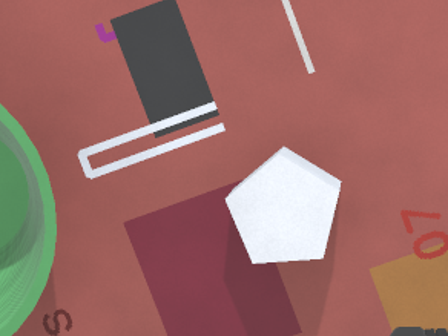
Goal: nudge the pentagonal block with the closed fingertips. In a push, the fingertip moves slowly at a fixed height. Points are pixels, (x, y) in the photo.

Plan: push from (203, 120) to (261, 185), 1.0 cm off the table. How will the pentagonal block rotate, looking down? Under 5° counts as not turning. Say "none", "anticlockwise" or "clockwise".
none
